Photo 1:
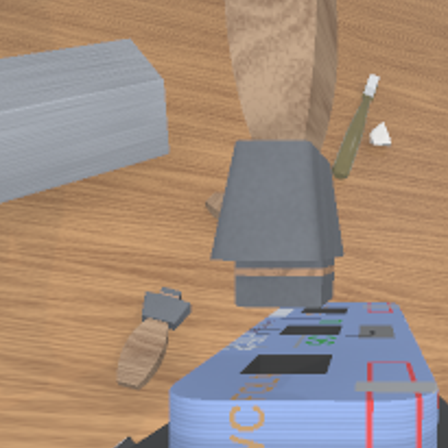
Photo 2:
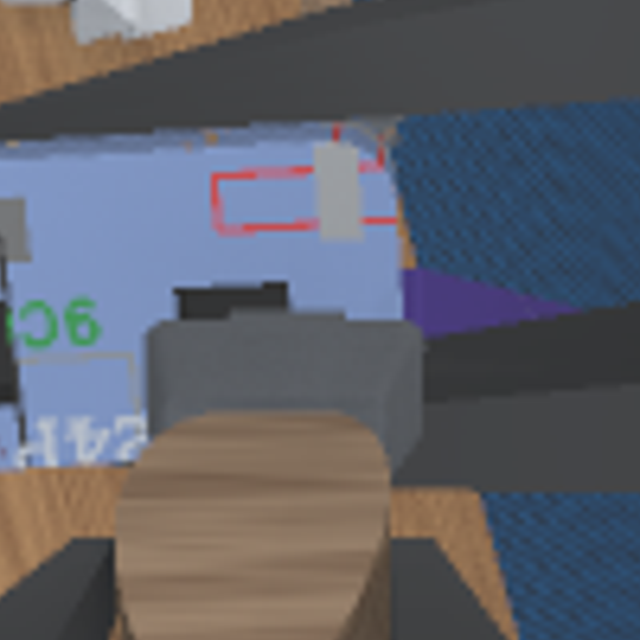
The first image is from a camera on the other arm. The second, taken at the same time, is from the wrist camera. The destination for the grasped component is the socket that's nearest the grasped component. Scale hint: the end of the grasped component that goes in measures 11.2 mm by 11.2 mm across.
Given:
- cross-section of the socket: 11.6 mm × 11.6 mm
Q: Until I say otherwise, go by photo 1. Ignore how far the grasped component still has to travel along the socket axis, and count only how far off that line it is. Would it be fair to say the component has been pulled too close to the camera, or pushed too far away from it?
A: pulled
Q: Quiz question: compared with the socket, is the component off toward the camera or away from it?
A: Toward it
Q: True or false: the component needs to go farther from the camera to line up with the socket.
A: True
